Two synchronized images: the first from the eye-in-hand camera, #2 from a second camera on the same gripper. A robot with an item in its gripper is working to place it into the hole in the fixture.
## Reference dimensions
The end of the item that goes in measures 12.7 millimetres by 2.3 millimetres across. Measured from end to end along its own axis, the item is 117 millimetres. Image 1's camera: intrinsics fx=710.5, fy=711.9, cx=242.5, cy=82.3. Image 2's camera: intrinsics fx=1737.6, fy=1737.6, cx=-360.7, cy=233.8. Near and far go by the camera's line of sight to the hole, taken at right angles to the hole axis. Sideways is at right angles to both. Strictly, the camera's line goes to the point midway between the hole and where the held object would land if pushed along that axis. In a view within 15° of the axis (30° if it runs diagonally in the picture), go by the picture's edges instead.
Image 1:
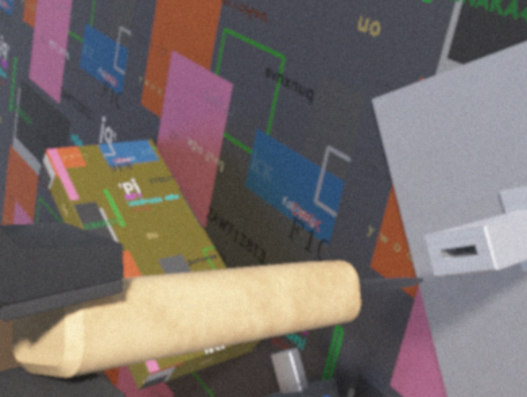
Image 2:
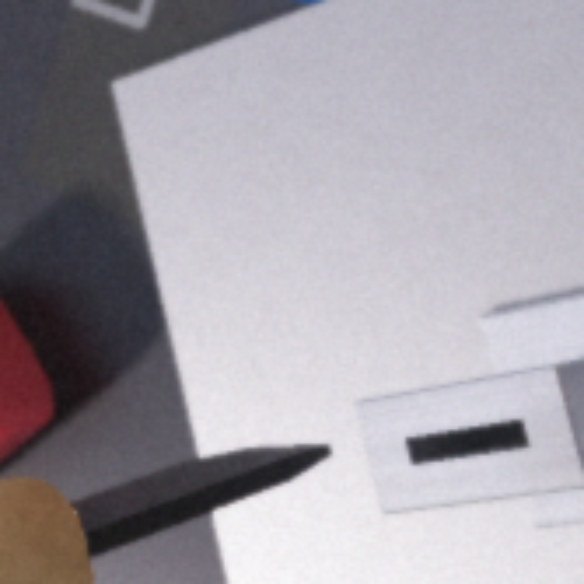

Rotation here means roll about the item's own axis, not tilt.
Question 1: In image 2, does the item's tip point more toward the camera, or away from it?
Away
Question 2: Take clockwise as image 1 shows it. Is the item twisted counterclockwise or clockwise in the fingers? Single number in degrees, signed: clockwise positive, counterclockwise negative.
-12
